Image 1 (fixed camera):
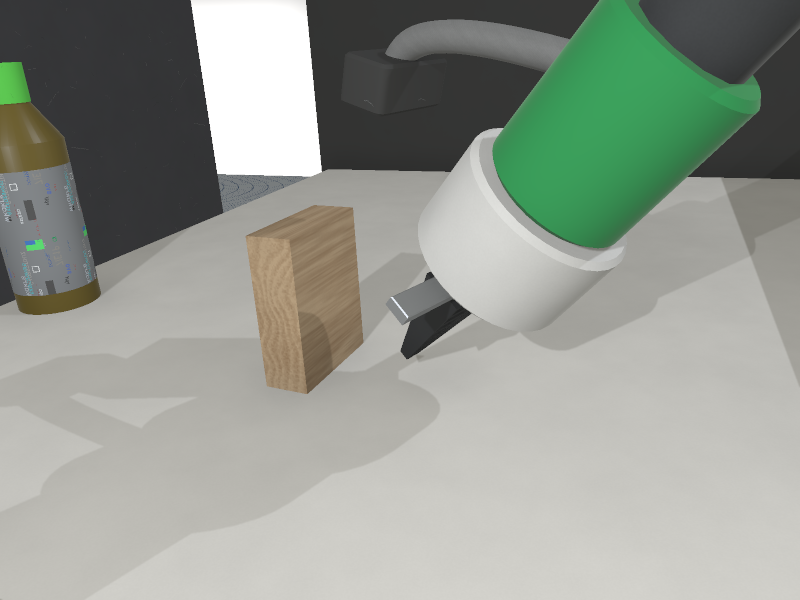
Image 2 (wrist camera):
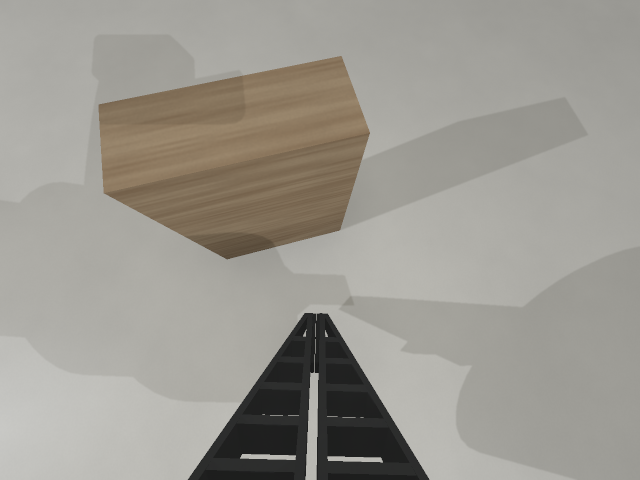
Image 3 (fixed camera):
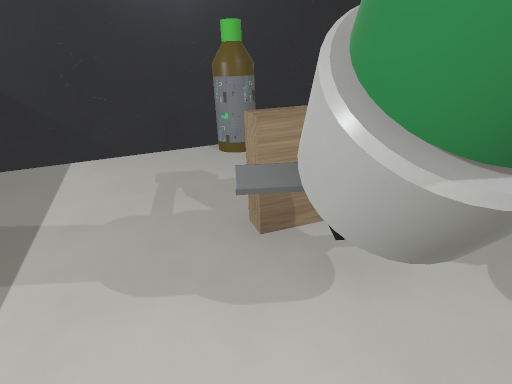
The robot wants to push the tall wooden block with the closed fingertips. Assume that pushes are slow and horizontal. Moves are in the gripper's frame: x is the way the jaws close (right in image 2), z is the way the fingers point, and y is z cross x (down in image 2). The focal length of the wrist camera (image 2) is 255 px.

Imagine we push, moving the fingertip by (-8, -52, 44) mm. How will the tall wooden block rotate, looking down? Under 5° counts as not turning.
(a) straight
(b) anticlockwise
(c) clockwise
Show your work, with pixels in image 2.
The push goes from (316, 318) to (305, 191).
In image 2, it goes mostly up.
The center of mass is at (265, 191). Projected to the push's height, it's at (276, 216).
The push's line passes right of the center of mass.
Pushing up, right of the center of mass, turns it counterclockwise.
Answer: b

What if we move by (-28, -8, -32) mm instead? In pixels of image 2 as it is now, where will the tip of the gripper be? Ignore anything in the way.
(236, 361)
